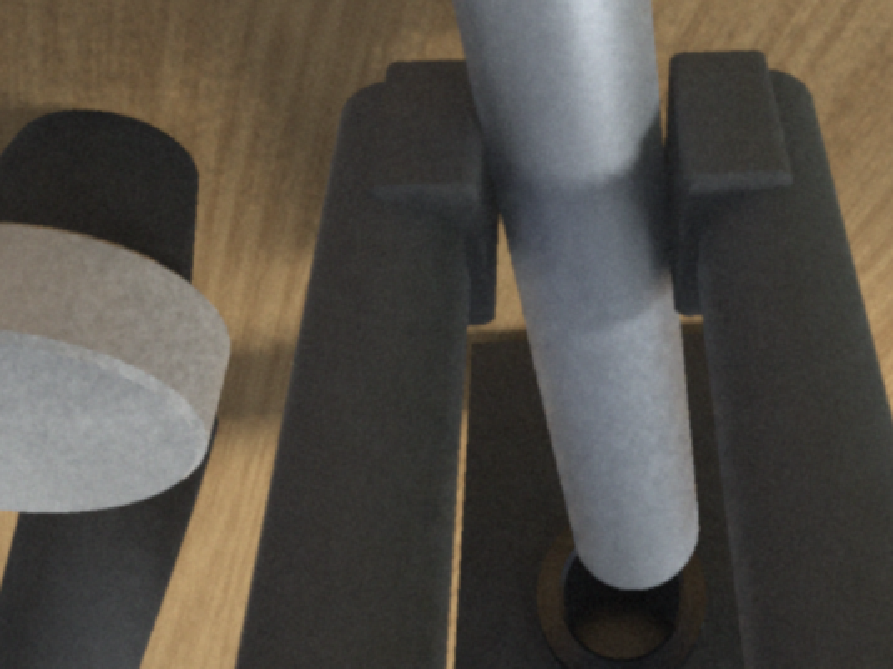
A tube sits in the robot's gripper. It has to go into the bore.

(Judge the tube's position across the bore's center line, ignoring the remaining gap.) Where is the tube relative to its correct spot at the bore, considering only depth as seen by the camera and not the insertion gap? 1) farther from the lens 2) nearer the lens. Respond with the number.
1
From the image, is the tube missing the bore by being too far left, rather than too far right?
No
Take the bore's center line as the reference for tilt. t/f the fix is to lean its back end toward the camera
true
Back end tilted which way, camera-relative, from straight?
Away from the camera.
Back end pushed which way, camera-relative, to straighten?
Toward the camera.
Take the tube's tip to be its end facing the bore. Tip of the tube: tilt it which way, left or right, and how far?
6° to the left
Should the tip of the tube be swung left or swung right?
It should be swung left.
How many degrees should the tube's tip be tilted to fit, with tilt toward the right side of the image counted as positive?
-6°
